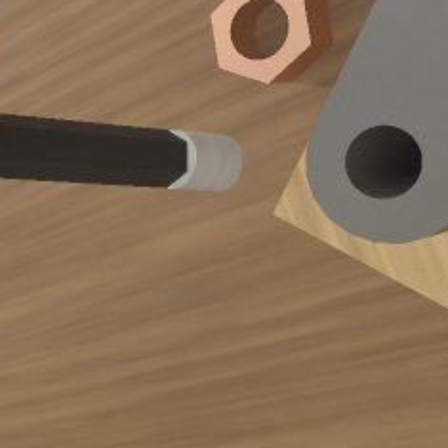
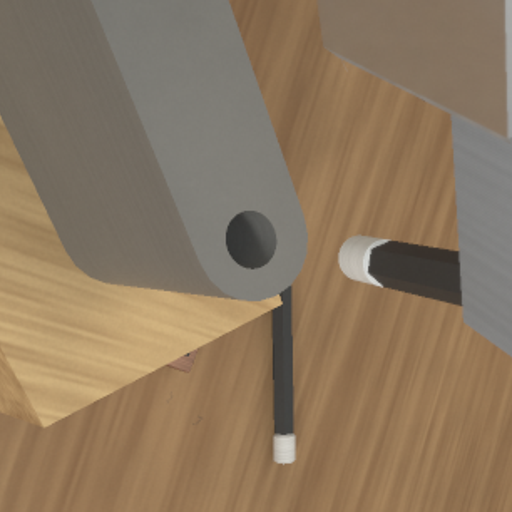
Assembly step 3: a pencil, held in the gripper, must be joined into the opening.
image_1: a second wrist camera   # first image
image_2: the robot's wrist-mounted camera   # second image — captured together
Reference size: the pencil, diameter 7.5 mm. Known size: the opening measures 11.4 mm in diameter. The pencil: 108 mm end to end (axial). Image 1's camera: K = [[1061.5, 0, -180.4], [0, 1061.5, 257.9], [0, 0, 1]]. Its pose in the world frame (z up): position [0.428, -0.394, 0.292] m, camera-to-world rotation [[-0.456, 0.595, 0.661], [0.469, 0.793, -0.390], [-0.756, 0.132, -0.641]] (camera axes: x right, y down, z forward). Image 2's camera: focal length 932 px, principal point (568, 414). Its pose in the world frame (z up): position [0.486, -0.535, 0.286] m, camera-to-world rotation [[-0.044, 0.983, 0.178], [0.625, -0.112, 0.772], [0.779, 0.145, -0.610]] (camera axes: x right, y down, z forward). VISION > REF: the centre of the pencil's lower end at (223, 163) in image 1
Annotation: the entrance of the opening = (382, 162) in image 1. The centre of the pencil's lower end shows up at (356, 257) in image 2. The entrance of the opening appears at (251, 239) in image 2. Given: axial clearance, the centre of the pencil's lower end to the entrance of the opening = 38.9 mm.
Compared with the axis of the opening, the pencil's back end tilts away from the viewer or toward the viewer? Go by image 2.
toward
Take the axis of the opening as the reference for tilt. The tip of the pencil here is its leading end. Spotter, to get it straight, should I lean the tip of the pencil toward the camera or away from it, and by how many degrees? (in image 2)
Toward the camera, 12°
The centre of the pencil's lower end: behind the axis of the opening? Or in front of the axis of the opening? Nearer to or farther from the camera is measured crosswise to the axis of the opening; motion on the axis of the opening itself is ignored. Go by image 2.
in front
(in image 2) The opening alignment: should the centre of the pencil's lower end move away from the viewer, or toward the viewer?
away
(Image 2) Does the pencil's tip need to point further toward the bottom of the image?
Yes
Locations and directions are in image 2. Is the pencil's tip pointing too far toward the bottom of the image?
No
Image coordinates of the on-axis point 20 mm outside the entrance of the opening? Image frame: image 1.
(324, 172)
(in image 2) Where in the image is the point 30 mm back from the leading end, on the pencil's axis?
(451, 276)
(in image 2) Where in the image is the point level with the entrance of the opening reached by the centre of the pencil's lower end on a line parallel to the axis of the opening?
(227, 248)
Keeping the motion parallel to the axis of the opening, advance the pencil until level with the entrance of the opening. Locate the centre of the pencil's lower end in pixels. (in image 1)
(350, 144)
